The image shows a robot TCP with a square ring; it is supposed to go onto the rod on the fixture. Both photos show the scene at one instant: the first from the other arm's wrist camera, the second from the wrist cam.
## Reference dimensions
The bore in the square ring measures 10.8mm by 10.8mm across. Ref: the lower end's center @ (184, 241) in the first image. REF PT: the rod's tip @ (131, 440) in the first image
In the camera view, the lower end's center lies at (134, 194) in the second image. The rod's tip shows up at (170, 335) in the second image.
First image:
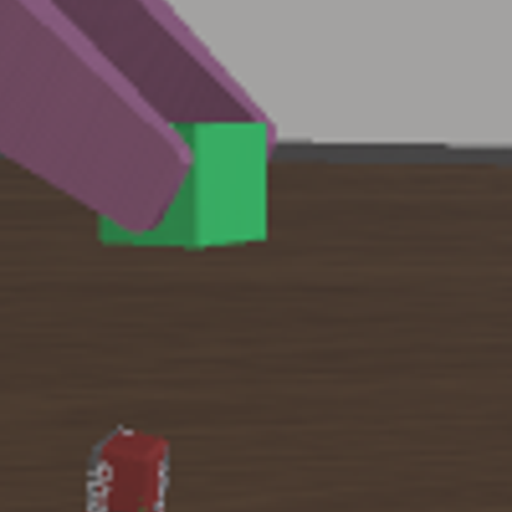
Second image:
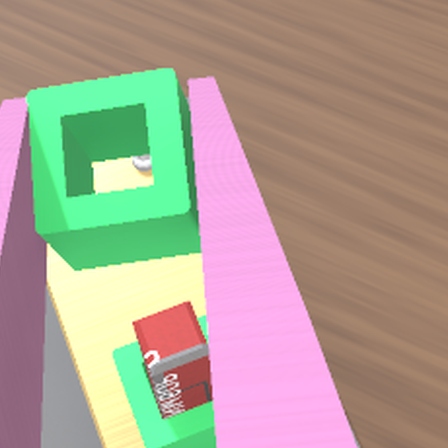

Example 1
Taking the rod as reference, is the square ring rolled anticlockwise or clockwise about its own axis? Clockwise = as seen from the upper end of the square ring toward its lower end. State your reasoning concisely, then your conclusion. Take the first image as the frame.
Across its lower end, its midline runs from (135, 238) to (235, 243)
Matched to the rod, that would run from (127, 239) to (242, 242)
So it's rolled about 16° clockwise
So: clockwise

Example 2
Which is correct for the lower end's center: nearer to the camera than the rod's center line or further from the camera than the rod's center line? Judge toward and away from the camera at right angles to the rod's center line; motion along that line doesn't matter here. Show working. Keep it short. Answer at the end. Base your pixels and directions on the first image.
The first image: lower end at (184, 241), rod at (131, 440)
The second image: lower end at (134, 194), rod at (170, 335)
Let g be the gap along the axis, d the offset away from the first image's camera, and s the offset to the right in the first image
s ≈ 5.2 mm
In the first image it looks 31.5 mm out along the axis: 0.93 g + 0.37 d = 31.5
In the second image it looks -0.2 mm across the axis (right is positive): -0.89 d - 0.45 s = -0.2
Solving: g = 34.8 mm, d = -2.4 mm
So: nearer

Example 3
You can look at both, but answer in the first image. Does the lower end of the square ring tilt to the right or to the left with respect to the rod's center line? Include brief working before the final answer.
Lower end at (184, 241)
10 mm back along its center line: (183, 177)
If it were straight, that would be at (190, 179)
The difference has a component of 7.1 px to the left
At about 6.43 px/mm, that's 7.1 / 6.43 = 1.1 mm
Its upper end leans asin(1.1 / 10) = 6° that way, so its lower end points to the right
So: right

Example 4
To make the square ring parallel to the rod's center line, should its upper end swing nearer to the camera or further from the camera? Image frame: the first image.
nearer

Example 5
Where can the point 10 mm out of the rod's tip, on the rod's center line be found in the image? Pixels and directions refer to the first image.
(137, 382)

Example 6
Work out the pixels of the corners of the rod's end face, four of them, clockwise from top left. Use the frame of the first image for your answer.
(100, 442), (118, 427), (162, 438), (144, 453)

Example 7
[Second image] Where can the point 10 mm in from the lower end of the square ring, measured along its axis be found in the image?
(119, 171)

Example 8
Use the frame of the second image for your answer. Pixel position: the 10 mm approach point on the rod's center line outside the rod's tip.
(164, 308)

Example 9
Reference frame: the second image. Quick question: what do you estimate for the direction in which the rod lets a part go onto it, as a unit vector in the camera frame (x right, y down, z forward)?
[0.10, 0.53, 0.85]

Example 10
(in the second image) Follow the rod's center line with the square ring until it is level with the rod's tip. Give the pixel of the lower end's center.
(161, 302)

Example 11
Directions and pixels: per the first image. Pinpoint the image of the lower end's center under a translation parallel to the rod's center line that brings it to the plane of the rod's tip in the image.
(163, 449)

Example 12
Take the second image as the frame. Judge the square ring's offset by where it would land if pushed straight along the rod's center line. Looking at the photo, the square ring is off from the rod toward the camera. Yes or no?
No

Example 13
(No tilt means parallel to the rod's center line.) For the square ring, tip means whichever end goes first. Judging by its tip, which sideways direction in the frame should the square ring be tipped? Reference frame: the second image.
Left
